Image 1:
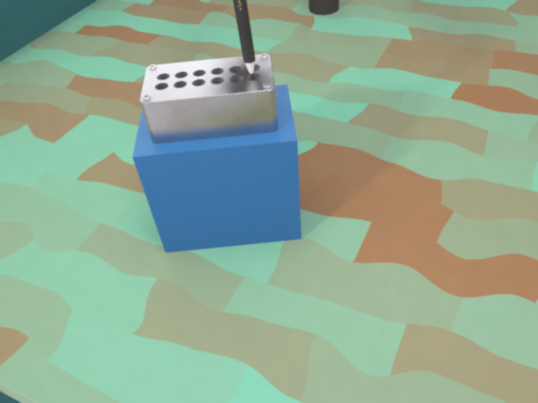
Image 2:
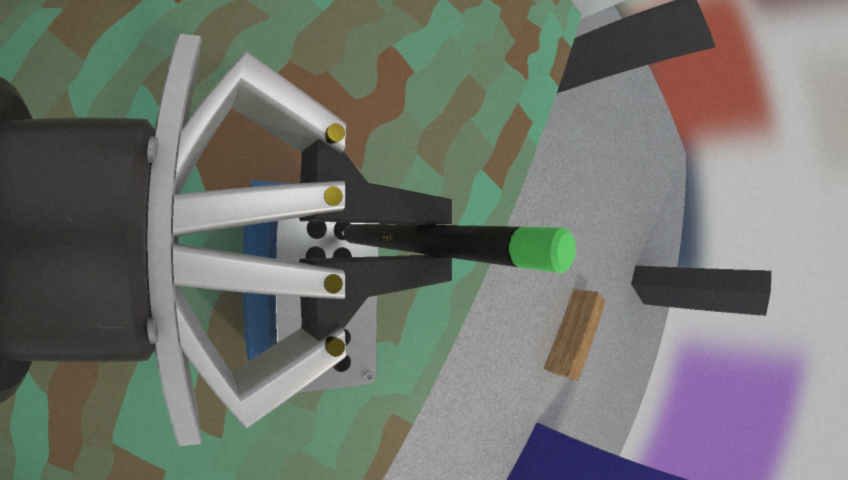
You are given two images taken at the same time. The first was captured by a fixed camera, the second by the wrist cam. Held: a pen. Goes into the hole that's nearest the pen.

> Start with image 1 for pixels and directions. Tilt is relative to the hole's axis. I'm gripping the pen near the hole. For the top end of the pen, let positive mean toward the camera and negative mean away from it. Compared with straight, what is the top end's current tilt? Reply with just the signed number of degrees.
2

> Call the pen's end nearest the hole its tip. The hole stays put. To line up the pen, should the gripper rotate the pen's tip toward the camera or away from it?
Rotate the tip 2° toward the camera.

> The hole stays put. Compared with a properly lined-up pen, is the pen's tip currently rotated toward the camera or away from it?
The tip is rotated 2° away from the camera.

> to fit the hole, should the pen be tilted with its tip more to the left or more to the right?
left

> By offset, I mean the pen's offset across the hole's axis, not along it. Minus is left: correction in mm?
1.6 mm

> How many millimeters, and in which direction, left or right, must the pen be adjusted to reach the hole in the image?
1.6 mm, right

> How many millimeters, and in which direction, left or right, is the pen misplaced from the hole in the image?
1.6 mm, left
